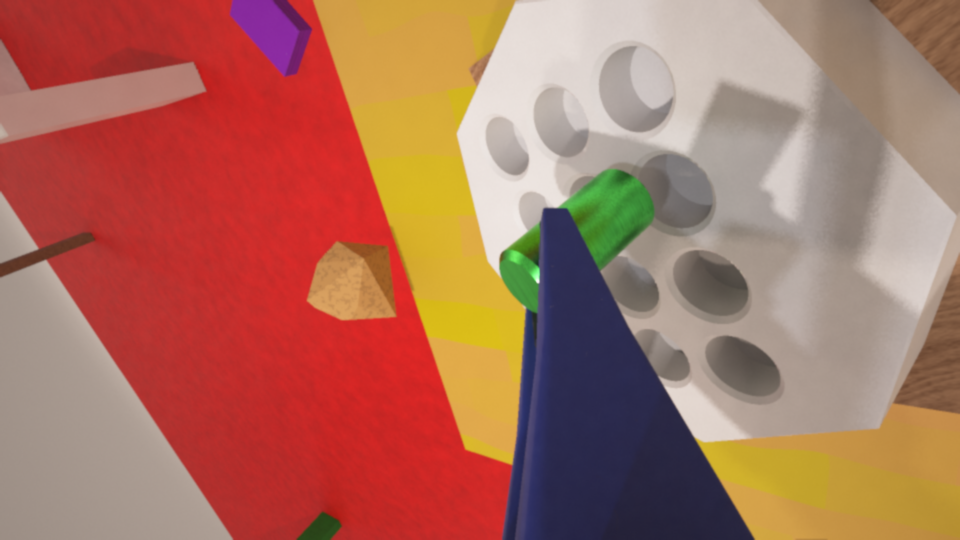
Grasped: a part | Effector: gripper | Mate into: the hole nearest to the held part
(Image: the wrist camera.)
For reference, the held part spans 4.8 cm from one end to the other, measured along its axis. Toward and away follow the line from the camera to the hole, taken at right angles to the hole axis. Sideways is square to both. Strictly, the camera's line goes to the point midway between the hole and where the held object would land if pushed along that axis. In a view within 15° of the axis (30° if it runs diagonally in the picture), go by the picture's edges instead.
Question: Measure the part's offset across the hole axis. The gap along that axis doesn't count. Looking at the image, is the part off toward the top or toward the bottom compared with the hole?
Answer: It's off toward the top of the image.
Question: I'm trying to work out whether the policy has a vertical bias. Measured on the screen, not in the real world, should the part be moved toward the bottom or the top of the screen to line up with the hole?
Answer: Bottom
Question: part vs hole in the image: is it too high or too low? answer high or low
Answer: high
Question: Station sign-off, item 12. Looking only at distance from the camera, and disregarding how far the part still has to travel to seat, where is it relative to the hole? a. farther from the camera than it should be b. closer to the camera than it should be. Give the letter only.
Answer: a
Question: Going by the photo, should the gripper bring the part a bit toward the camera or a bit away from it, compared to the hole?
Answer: A bit toward the camera, 6 mm.
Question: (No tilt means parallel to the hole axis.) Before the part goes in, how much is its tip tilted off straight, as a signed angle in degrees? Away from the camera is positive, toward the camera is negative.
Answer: -6°
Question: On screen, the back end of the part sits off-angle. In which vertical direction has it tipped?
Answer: Down
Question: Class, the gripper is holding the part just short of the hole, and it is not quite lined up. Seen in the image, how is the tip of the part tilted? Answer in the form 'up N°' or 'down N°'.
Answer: up 3°
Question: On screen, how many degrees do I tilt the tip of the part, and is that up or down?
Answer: 3°, down
